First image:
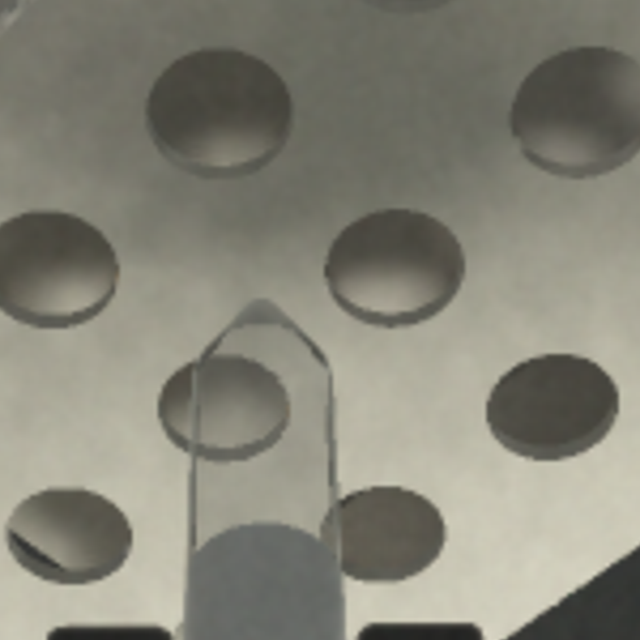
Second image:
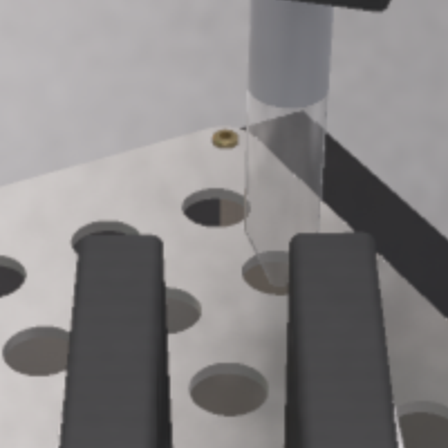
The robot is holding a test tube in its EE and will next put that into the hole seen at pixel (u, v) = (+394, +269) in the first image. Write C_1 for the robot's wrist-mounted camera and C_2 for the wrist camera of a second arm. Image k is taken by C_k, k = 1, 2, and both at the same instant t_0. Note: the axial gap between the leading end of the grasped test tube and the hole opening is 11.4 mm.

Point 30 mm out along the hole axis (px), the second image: [233, 205]
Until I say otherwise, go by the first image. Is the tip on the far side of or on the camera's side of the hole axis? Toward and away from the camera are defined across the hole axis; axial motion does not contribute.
Camera's side
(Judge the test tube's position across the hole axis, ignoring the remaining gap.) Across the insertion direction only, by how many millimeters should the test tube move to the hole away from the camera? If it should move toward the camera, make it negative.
+4.4 mm
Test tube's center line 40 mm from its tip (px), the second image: [291, 15]
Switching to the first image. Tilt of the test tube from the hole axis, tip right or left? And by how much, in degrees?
0°
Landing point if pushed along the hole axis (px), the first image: [260, 227]
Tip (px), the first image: [261, 312]
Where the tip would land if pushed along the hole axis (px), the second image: [275, 346]
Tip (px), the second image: [278, 281]
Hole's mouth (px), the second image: [228, 388]
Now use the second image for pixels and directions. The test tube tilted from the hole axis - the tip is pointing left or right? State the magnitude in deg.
0°
